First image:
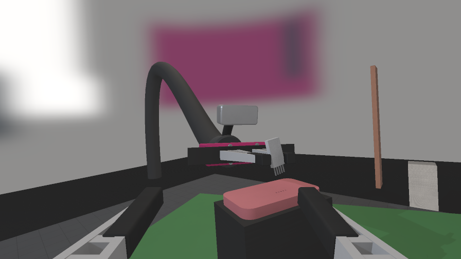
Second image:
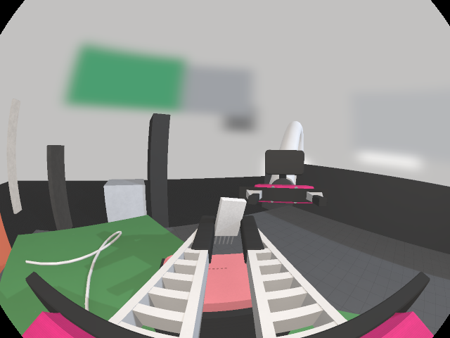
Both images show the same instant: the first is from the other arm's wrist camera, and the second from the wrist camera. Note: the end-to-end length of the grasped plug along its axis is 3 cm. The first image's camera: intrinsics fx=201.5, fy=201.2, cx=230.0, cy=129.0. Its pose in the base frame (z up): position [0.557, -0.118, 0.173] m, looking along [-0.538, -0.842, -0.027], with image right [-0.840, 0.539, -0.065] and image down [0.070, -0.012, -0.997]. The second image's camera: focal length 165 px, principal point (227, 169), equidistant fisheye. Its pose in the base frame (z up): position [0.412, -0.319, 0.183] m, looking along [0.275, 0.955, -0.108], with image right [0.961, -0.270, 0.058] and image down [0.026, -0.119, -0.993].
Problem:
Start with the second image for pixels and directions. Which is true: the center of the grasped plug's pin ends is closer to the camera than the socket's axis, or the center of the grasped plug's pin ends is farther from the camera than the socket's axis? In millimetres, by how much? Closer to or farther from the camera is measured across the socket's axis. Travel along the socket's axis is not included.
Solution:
4.4 mm farther
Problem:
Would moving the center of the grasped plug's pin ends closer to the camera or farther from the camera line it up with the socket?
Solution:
Closer
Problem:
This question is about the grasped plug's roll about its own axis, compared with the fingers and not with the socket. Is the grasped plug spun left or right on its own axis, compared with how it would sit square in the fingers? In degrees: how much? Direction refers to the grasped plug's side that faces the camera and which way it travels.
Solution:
17° right
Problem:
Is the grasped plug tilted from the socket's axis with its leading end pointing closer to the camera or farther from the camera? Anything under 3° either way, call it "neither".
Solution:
Farther
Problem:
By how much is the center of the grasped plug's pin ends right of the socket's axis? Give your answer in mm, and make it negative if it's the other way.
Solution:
2.6
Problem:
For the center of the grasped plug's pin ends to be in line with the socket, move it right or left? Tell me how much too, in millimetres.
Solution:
2.6 mm left
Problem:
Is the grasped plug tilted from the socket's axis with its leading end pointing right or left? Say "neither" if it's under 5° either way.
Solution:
Left
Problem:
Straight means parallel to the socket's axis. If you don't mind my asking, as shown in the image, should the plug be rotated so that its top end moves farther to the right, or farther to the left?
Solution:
Its top end should move 8° farther to the left.
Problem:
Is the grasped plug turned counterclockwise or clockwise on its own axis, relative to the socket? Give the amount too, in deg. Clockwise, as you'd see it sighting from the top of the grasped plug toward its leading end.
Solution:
7° counterclockwise
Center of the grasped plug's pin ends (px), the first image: (280, 173)
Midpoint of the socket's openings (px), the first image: (281, 191)
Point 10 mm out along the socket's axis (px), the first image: (280, 179)
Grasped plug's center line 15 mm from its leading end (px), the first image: (275, 156)
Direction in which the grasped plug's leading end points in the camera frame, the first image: [0.23, 0.97, -0.01]
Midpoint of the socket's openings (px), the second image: (217, 268)
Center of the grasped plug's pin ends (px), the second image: (223, 243)
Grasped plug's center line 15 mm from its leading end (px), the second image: (228, 222)
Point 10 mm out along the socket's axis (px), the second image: (218, 256)
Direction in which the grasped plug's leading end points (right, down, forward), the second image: [-0.20, 0.96, 0.19]
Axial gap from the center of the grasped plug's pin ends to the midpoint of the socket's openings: 16.5 mm
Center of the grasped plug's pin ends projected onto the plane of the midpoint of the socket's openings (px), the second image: (221, 264)
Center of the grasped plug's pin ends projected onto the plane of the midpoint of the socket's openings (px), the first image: (281, 193)
